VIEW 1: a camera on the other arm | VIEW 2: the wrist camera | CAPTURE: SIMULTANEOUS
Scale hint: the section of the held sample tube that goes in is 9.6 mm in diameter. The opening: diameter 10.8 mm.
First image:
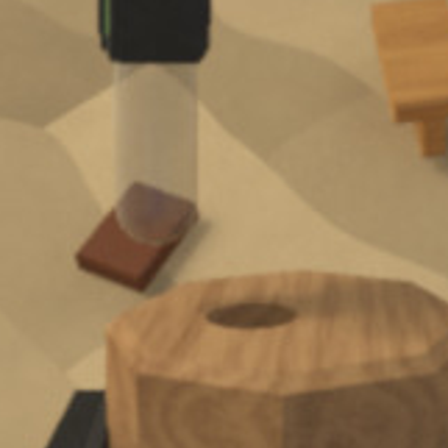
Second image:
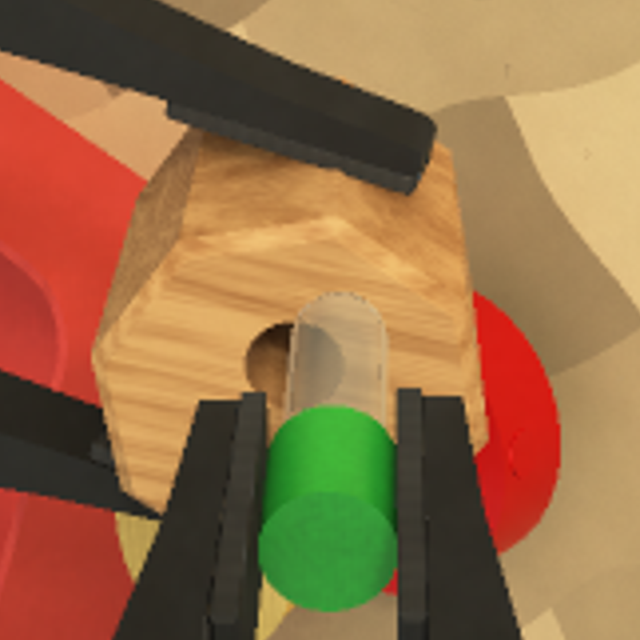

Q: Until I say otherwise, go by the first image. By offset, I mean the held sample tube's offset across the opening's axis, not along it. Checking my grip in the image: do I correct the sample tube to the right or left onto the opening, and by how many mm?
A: Right, 11 mm

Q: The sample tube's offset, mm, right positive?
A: -11 mm

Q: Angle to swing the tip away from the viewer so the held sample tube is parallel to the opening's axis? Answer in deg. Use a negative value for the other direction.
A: -0.5

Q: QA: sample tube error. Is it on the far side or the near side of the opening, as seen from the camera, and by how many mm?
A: Far side, 4 mm

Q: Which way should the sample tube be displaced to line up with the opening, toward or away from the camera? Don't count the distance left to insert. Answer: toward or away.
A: toward
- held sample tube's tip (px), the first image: [156, 242]
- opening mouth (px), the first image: [251, 315]
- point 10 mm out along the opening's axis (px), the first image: [251, 232]
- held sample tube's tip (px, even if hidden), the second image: [340, 316]
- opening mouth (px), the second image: [294, 366]
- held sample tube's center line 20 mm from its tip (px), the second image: [334, 429]
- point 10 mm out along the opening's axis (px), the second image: [290, 417]
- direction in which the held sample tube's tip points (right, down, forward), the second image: [0.01, -0.31, 0.95]
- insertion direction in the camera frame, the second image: [0.00, -0.30, 0.95]
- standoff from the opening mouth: 8 mm
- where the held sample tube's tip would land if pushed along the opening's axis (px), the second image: [341, 277]
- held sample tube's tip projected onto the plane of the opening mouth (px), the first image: [157, 309]

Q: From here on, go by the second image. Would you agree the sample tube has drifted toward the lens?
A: Yes
